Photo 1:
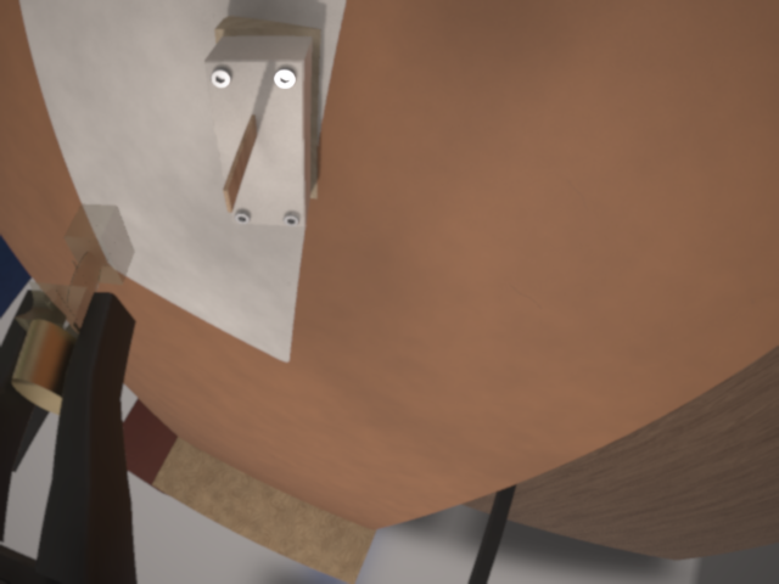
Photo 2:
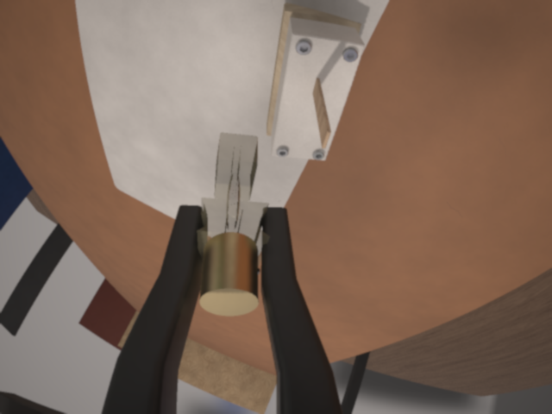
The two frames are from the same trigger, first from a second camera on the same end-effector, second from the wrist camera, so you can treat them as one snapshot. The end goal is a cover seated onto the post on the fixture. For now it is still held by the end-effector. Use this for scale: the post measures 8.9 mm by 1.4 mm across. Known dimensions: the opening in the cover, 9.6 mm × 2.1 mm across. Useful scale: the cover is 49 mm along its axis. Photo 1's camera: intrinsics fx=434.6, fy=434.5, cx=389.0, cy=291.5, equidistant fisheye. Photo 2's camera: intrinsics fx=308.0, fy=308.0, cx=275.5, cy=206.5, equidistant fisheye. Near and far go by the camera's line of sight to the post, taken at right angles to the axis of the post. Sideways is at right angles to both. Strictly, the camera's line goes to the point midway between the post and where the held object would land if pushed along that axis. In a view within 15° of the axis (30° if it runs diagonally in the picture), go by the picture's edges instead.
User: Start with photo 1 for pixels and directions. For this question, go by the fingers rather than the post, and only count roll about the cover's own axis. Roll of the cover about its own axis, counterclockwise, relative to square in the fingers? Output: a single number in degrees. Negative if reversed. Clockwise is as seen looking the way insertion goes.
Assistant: -9
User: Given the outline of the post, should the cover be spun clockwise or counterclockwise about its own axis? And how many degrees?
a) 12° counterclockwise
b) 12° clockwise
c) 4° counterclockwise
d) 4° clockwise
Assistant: c
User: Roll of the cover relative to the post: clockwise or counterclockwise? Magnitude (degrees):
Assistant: 4° clockwise
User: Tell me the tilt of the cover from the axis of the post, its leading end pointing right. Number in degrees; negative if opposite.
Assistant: -1
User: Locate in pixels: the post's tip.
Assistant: (227, 202)
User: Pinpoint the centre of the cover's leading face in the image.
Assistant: (108, 228)
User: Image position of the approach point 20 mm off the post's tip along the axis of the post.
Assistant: (210, 259)
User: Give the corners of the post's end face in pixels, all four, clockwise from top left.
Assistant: (222, 190), (227, 190), (232, 213), (227, 213)
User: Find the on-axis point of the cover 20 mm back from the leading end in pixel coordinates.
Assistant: (83, 289)
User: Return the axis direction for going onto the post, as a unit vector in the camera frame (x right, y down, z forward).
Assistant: [-0.01, -0.83, 0.56]
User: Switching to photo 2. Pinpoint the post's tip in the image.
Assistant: (326, 140)
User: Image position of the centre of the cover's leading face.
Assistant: (236, 154)
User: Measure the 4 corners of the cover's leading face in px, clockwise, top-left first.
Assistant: (220, 131), (258, 135), (250, 175), (217, 172)
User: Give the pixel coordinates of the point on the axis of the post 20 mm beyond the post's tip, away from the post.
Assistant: (333, 182)
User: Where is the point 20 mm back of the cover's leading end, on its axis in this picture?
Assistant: (232, 204)
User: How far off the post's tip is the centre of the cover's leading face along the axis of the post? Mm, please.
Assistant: 12.1 mm
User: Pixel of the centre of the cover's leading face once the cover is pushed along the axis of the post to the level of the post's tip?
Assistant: (238, 130)
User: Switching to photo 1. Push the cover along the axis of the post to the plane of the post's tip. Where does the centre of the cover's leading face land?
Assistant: (123, 197)
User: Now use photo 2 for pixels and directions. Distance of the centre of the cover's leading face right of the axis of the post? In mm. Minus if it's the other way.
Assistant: -31.7
